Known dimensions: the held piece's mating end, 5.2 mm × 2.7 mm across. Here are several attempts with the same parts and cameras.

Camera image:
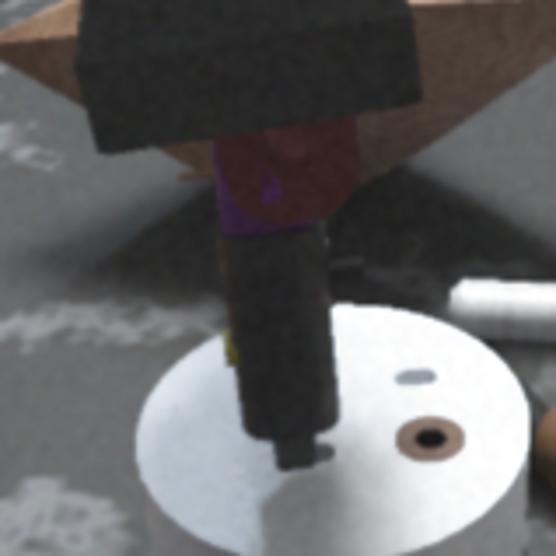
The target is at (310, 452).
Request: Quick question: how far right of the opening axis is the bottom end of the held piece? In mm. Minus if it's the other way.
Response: -1.7

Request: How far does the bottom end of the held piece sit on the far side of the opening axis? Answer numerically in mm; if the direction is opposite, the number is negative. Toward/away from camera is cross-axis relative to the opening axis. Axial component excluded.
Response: -3.9

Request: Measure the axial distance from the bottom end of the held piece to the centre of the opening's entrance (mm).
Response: 2.0

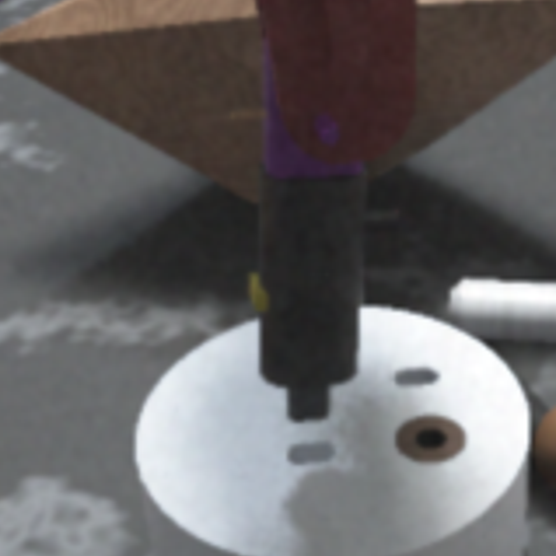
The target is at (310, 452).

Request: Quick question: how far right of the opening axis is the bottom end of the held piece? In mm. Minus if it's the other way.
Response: 0.0

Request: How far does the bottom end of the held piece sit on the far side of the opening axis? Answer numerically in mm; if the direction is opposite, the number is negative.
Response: 0.0

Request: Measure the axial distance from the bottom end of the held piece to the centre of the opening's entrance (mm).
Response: 5.9

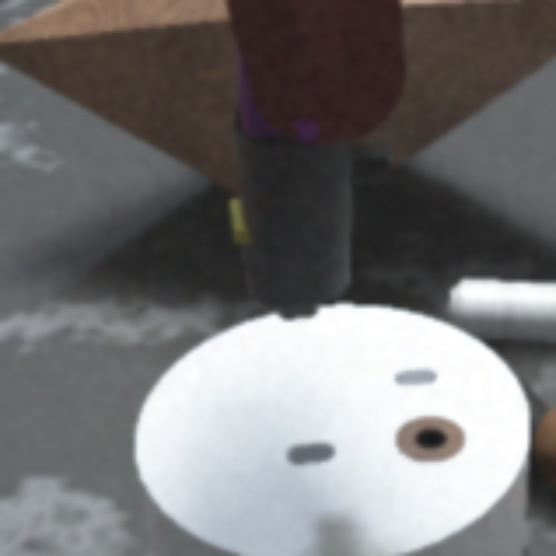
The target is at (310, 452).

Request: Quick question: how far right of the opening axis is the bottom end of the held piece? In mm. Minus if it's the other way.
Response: -0.3

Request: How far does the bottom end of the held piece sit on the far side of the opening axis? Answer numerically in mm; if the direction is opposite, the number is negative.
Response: 2.7

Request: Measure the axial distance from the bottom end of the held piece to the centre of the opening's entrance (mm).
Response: 19.4

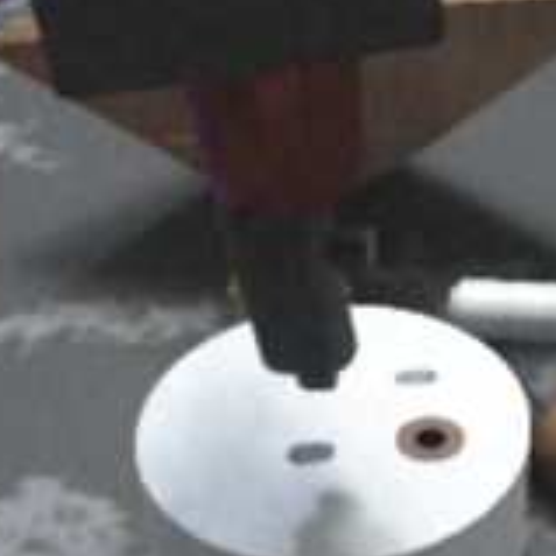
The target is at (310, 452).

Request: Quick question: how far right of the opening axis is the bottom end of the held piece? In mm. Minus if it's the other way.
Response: 1.5

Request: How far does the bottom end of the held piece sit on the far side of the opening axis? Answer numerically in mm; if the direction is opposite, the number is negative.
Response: 0.1

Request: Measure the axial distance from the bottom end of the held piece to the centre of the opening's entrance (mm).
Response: 10.7

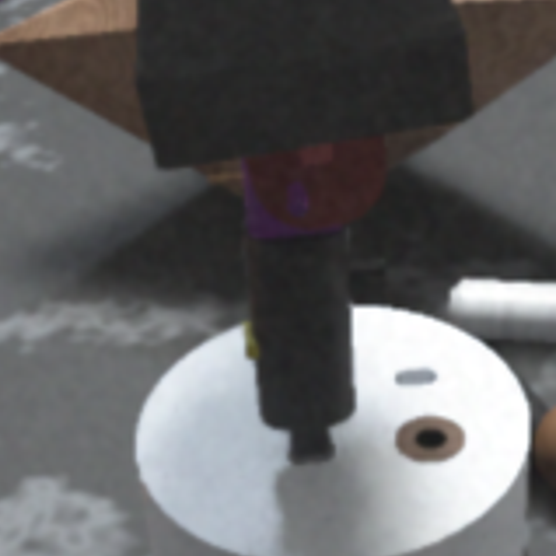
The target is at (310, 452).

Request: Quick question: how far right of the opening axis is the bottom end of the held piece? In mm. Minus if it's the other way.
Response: 0.0

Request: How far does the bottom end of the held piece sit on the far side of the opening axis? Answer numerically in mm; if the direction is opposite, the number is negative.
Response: 0.0

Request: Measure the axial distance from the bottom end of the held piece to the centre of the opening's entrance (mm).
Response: 0.6

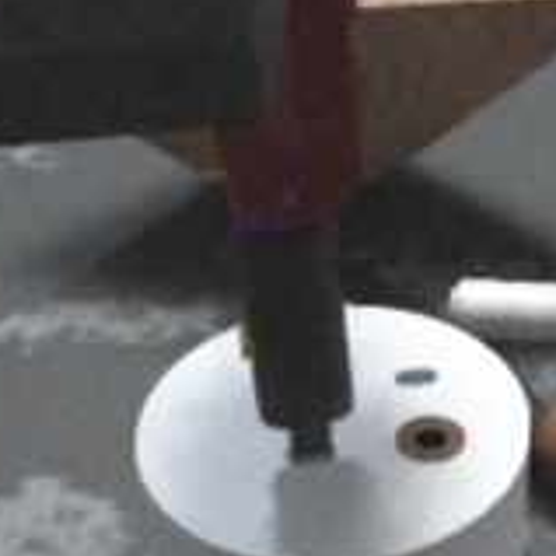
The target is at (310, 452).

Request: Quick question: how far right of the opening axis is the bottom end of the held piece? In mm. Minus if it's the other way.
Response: 0.2

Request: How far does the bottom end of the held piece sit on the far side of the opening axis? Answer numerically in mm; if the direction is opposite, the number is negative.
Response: -0.1

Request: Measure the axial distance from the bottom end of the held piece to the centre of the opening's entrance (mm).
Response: 0.6

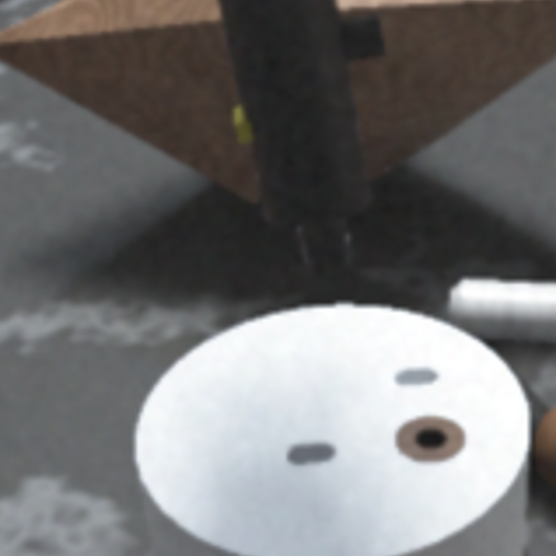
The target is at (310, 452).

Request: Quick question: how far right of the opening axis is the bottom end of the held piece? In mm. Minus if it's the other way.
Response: 3.4

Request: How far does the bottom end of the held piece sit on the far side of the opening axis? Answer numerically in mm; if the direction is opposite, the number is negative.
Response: -1.9

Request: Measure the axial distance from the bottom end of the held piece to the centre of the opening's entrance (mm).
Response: 29.4

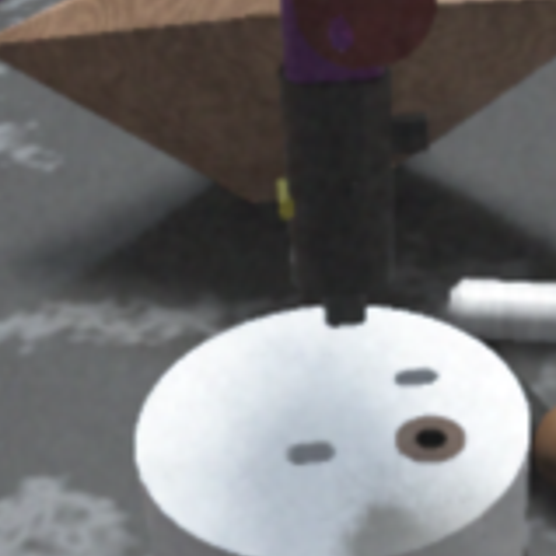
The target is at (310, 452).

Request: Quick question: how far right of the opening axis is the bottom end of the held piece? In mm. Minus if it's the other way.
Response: 5.0

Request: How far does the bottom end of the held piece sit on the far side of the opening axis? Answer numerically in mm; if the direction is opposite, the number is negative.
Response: 2.4

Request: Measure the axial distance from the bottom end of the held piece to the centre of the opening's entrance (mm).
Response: 17.8
